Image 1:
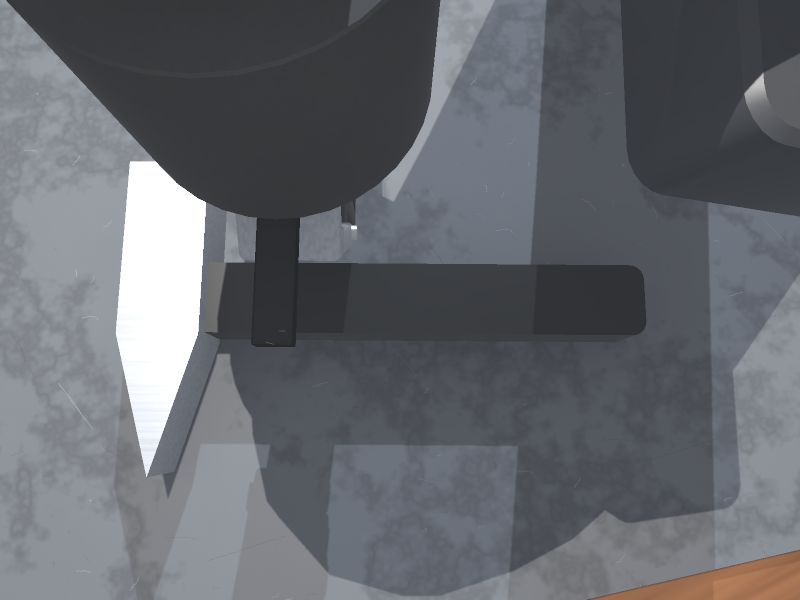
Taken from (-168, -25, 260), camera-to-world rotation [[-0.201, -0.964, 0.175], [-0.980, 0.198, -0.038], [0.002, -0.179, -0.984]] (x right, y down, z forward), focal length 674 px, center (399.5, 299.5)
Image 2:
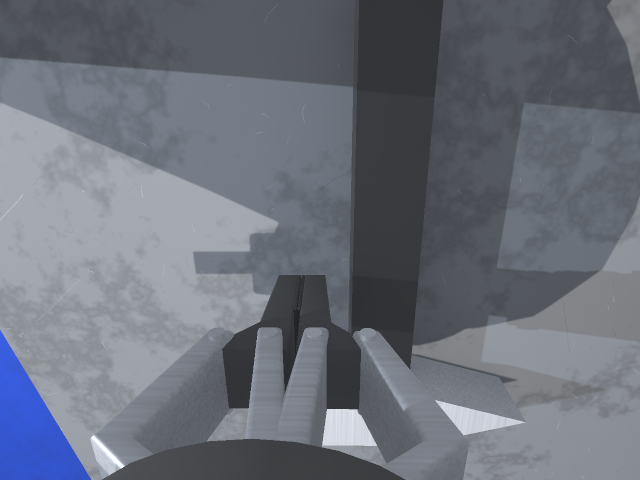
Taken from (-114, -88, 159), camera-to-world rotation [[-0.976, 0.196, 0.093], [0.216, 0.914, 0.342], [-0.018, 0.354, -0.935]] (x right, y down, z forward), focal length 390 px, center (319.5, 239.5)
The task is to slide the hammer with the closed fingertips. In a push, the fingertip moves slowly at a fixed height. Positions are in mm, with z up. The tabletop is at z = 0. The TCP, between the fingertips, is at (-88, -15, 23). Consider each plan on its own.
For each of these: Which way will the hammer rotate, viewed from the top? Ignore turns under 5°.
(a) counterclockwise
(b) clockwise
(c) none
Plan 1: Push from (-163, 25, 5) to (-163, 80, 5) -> b
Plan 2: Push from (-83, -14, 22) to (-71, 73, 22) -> a
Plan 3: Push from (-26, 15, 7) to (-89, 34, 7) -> c
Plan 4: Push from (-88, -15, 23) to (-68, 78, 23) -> a
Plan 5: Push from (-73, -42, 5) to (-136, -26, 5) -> b
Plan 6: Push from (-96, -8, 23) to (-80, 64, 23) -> a
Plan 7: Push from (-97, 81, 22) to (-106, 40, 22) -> c
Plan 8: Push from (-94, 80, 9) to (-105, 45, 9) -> c
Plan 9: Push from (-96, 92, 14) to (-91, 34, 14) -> b
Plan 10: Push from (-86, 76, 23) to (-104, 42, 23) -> c
